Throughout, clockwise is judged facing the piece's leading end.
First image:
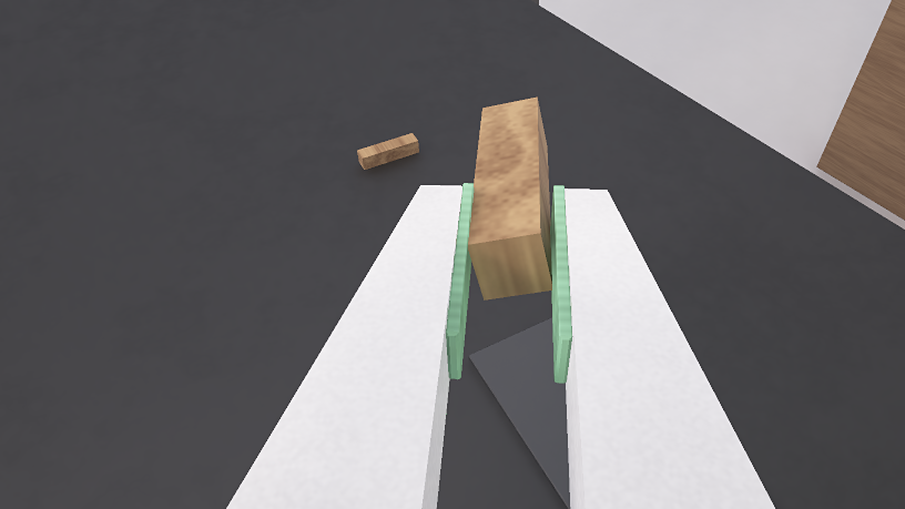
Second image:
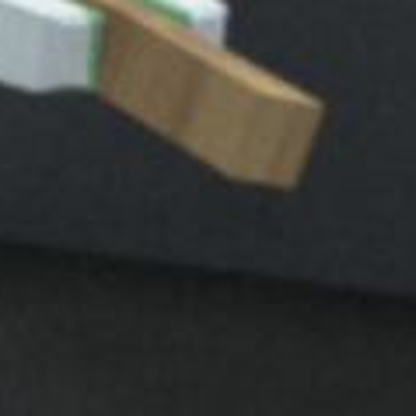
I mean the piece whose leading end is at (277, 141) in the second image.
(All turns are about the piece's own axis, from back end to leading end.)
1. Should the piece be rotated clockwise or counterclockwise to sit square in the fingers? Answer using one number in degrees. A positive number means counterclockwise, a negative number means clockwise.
13
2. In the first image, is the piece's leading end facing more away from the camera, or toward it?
Away
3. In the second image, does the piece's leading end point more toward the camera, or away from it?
Toward
